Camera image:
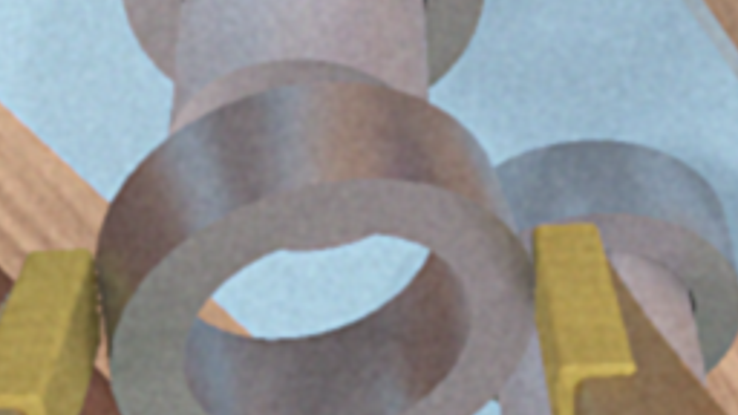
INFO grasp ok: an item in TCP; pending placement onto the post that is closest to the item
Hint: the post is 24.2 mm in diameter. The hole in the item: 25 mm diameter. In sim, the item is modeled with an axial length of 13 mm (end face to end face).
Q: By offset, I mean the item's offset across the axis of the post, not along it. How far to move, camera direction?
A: 4.2 mm toward the camera.
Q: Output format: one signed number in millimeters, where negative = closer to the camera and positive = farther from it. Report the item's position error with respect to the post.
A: 4.2
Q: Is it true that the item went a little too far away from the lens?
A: Yes
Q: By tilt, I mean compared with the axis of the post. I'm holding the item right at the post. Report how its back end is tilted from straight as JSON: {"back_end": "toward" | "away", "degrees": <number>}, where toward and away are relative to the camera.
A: {"back_end": "toward", "degrees": 2.1}
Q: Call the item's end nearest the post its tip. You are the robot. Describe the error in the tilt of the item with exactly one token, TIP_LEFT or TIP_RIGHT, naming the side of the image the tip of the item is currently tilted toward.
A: TIP_LEFT
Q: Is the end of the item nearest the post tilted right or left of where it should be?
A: left
